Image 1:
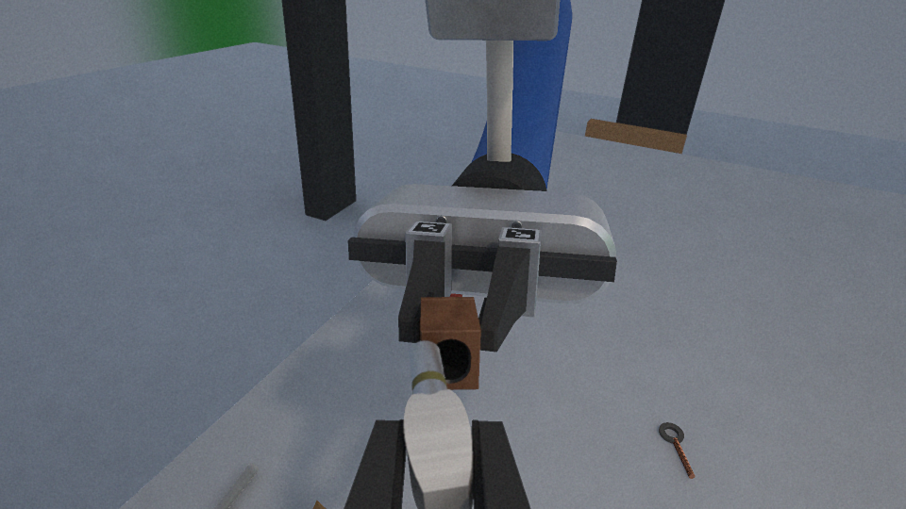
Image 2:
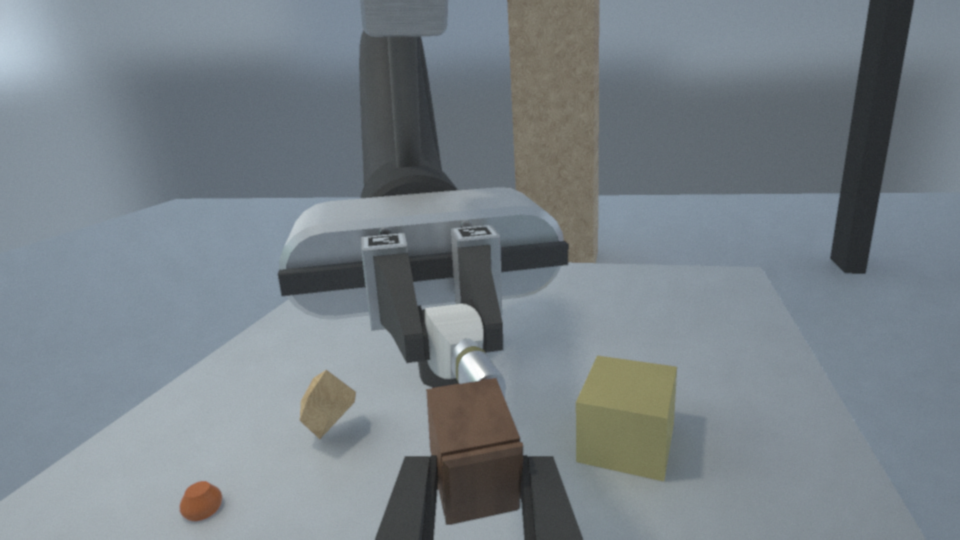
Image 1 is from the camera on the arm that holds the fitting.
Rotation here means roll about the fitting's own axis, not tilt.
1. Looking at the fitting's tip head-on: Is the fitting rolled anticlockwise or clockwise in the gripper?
Clockwise

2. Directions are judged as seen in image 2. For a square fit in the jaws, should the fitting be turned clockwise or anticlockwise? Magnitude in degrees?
4° anticlockwise
